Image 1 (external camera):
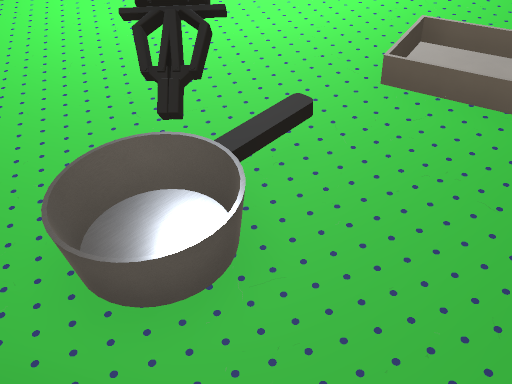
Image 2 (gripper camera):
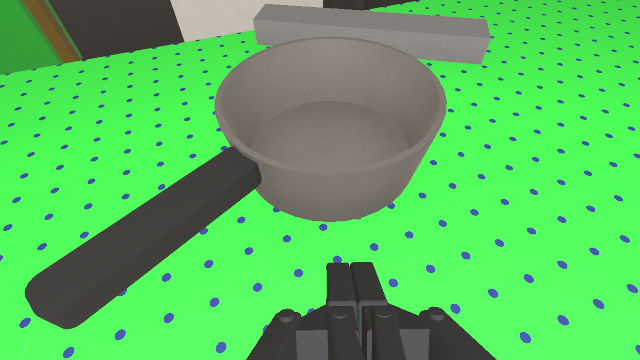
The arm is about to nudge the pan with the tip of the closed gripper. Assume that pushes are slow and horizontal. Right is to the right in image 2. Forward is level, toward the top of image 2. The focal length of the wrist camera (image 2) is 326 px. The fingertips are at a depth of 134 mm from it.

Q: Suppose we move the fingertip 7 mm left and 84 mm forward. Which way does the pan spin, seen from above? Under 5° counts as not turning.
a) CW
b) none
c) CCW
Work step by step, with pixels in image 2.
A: The push goes from (349, 285) to (329, 144).
In image 2, it goes mostly up.
The center of mass is at (322, 136). Projected to the push's height, it's at (322, 115).
The push's line passes through the center of mass.
Pushing up, through the center of mass, slides it with almost no turn.
Answer: b
